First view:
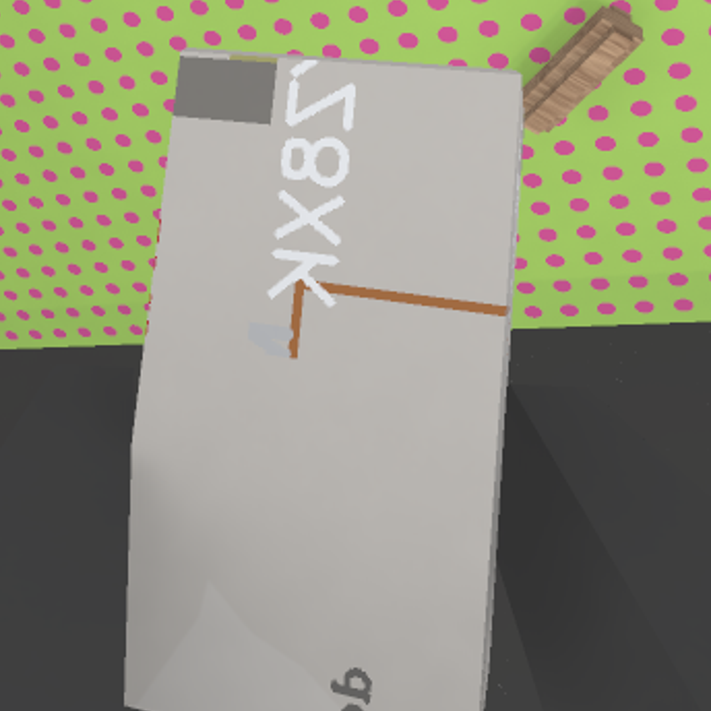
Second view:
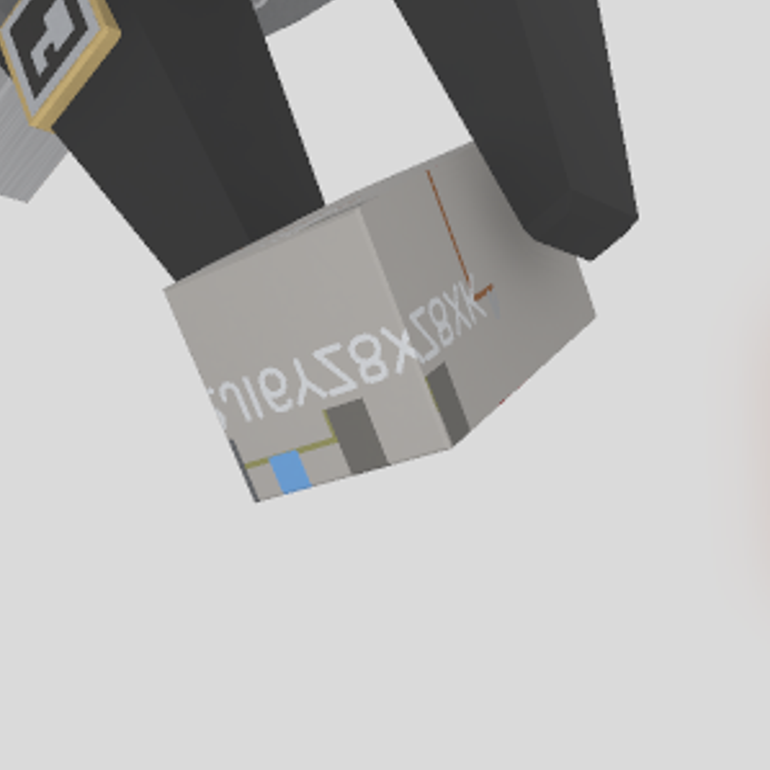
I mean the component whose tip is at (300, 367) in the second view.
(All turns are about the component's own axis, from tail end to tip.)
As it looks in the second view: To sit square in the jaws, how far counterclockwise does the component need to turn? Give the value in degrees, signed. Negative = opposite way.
20
